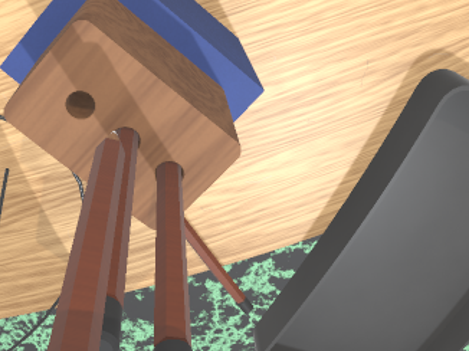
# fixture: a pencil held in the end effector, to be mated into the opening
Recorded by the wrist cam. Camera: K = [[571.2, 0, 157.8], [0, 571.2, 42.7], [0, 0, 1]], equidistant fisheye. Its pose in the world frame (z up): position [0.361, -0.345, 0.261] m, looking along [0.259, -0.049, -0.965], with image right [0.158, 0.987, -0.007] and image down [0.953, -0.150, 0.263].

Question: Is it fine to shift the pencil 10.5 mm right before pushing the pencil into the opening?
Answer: No. That move goes the wrong way. Shift the pencil 10.5 mm left. Then push it straight in.
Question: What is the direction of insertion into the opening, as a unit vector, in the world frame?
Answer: [0.00, 0.00, -1.00]
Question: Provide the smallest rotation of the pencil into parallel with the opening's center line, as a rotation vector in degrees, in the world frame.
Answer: [0, 0, 0]
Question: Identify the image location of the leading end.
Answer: (114, 131)
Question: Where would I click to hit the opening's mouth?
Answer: (80, 105)
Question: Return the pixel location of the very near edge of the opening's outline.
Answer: (83, 92)
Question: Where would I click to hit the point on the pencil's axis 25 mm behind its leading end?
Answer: (105, 179)
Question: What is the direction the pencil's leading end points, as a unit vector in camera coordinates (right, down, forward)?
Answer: [0.01, -0.26, 0.96]
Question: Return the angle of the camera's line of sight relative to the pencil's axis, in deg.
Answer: 25
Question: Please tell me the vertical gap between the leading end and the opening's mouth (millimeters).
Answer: 10.4
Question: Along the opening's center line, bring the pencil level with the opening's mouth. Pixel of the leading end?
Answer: (117, 116)
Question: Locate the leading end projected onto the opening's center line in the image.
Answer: (74, 120)
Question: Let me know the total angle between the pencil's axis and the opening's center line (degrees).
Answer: 0
